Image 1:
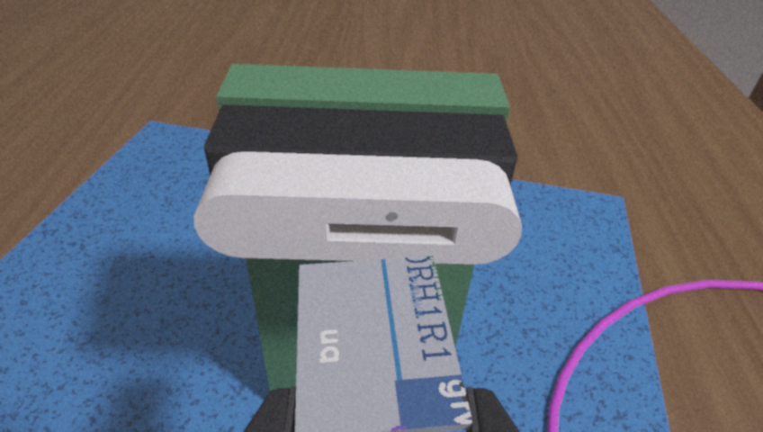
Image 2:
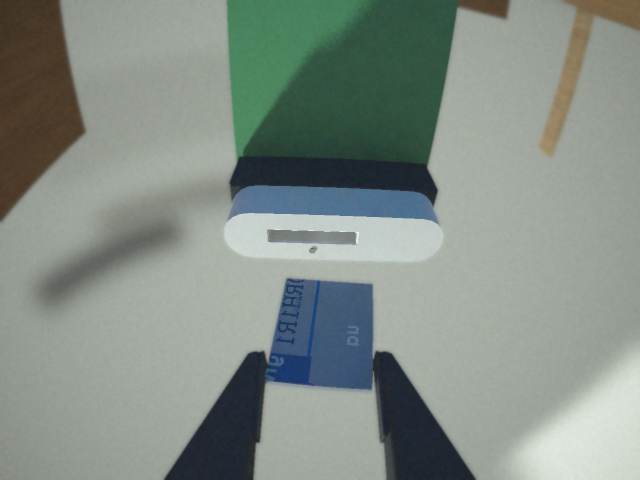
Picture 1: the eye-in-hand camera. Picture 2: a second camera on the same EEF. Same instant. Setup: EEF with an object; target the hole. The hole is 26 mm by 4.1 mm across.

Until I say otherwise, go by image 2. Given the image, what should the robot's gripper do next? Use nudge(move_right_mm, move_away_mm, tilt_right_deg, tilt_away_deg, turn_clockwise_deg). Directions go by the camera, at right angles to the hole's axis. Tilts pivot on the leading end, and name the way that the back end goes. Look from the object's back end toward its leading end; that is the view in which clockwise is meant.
nudge(-4.7, -5.2, 6, 0, 2)
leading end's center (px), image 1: (366, 263)
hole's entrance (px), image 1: (391, 234)
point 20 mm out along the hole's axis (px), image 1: (393, 310)
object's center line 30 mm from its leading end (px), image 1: (383, 420)
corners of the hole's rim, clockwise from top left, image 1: (328, 224), (455, 228), (453, 243), (328, 239)
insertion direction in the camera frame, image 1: [0.00, -0.66, 0.75]
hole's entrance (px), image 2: (312, 237)
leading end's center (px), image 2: (329, 282)
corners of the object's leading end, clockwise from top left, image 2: (286, 277), (373, 283), (372, 288), (287, 282)
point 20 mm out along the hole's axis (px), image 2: (311, 288)
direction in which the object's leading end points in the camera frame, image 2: [0.10, -0.65, 0.76]
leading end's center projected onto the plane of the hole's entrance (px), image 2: (328, 250)
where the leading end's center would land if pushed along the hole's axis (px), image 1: (368, 215)
